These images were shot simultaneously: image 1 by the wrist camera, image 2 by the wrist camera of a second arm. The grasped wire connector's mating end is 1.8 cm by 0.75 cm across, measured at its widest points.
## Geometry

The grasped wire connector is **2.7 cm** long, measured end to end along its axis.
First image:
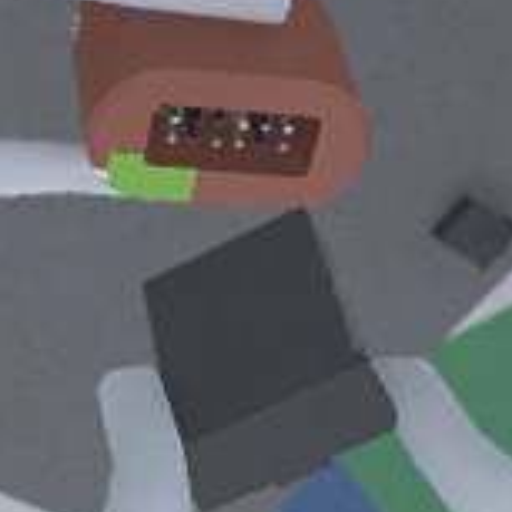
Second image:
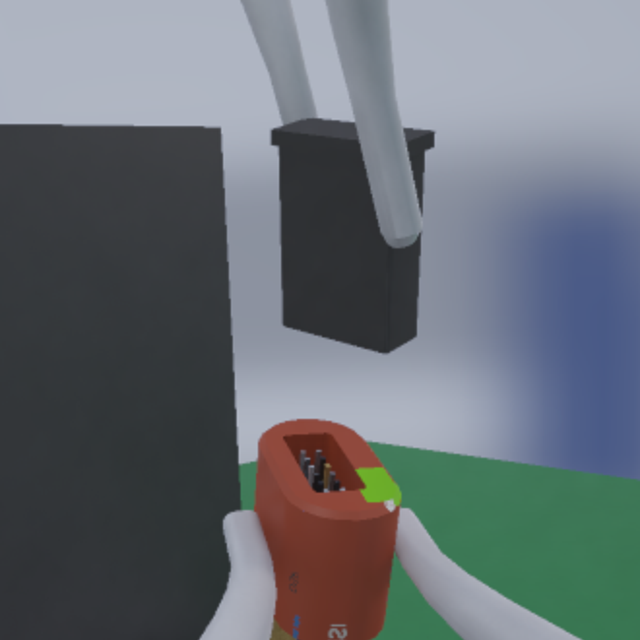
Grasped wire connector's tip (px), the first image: (236, 270)
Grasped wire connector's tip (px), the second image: (347, 331)
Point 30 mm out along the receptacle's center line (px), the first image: (275, 317)
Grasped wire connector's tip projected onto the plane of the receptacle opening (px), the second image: (334, 468)
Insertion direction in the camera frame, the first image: [-0.04, -0.64, 0.77]
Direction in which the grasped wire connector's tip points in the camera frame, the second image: [0.08, 0.87, 0.50]
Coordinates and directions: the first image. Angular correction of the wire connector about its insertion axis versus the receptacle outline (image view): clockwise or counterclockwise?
clockwise
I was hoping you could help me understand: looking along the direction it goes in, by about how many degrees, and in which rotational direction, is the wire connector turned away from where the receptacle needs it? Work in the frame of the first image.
36.5° counterclockwise
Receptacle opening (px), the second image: (322, 461)
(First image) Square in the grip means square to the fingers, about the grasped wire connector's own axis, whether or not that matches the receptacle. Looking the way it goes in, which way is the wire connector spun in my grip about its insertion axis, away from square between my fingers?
Counterclockwise
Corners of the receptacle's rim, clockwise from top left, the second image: (281, 435), (330, 432), (368, 489), (314, 493)
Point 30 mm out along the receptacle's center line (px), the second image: (341, 268)
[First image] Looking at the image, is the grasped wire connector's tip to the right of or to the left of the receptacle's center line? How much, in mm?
2.6 mm left
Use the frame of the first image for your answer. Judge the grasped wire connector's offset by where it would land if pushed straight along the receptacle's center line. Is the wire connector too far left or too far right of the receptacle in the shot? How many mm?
Left, 2.6 mm
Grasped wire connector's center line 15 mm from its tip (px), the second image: (349, 226)
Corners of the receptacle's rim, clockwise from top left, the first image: (154, 103), (323, 117), (306, 178), (141, 165)
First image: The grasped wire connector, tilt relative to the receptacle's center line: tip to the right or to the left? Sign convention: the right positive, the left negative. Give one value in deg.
-1.4
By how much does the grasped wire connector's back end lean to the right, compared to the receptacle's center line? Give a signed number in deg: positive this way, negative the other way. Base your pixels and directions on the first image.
1.4
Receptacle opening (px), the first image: (232, 141)
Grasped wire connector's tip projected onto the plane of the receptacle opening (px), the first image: (208, 147)
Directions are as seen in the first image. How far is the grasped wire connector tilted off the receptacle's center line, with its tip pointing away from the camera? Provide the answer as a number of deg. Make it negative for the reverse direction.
5.0
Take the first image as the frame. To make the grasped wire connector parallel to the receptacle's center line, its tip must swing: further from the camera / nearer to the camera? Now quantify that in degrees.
5.0° nearer
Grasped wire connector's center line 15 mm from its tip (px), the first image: (260, 357)
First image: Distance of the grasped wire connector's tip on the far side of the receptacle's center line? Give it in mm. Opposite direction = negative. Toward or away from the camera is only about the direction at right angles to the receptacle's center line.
0.0
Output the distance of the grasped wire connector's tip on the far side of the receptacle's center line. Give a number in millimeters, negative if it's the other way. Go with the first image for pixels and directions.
0.0
